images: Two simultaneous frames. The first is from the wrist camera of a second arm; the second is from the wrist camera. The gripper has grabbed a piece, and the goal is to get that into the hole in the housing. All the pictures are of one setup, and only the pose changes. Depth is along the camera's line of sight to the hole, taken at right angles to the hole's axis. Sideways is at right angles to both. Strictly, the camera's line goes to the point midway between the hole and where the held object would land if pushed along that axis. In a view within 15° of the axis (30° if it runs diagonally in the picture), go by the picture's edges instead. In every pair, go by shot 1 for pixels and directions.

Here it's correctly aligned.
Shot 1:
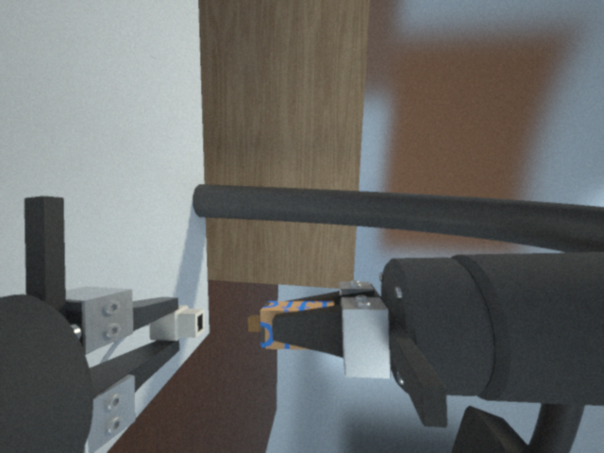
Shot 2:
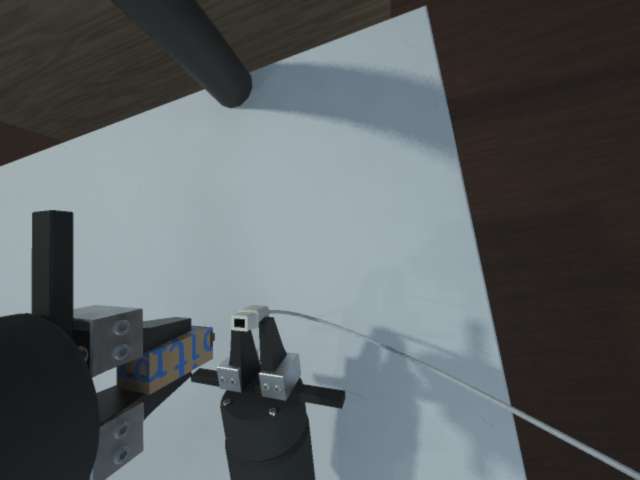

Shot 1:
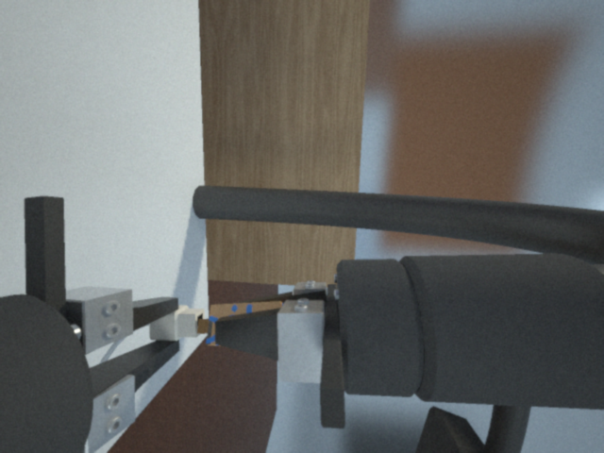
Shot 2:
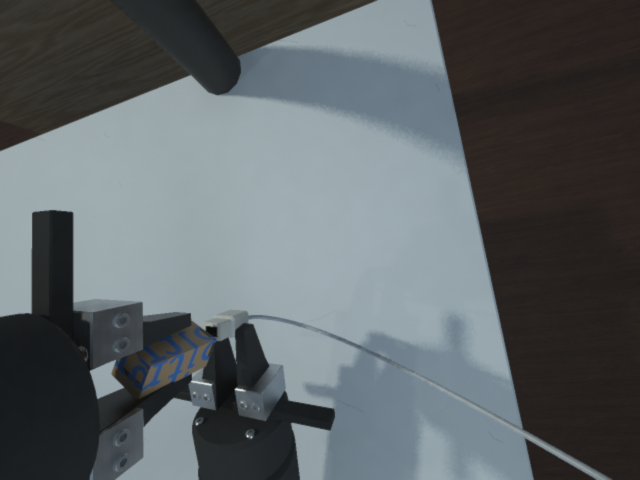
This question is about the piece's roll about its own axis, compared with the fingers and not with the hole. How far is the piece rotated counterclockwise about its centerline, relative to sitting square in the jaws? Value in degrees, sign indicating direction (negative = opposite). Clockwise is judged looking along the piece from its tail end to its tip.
-26
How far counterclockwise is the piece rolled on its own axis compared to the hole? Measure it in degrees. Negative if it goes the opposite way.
-26
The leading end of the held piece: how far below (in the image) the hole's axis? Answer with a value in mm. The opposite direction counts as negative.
2
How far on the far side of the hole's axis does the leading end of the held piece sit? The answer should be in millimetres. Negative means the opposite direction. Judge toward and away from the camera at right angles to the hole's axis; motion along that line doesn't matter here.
-3

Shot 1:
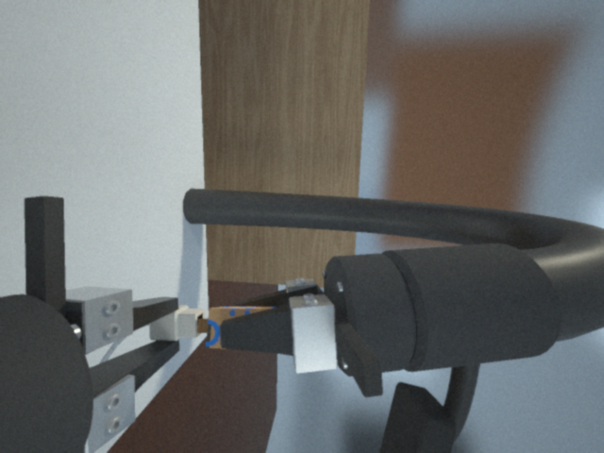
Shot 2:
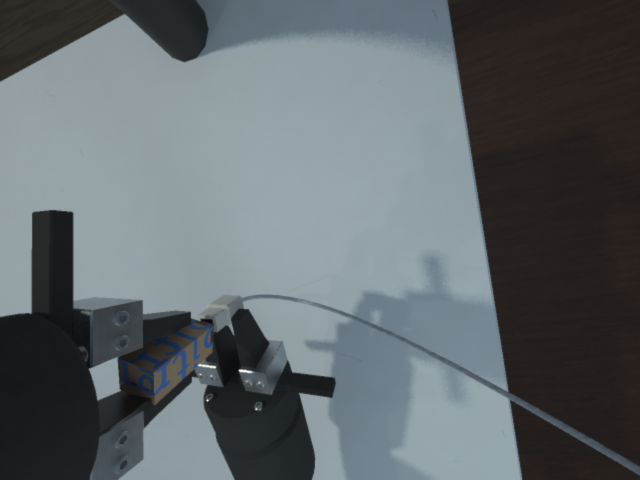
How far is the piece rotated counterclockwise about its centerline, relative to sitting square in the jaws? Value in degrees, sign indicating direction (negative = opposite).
-14
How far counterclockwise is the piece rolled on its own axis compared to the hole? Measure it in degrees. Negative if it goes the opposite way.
-14
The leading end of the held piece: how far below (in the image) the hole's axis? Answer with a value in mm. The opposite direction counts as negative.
1
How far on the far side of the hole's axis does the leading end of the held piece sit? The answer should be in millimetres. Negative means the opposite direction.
-1

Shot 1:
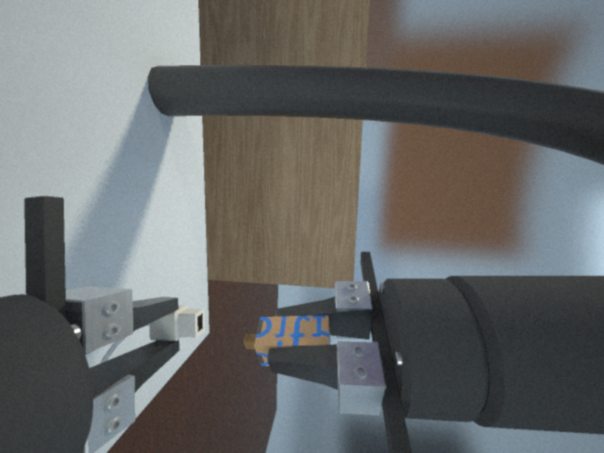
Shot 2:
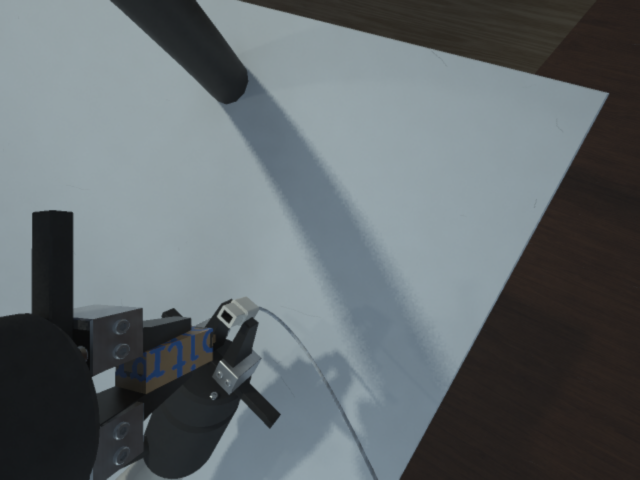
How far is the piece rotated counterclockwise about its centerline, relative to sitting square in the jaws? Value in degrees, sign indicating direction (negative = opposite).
0
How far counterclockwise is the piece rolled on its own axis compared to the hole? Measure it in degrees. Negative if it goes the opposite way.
35
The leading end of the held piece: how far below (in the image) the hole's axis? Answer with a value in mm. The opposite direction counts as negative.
8
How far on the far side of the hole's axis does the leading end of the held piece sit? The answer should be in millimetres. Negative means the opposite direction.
4
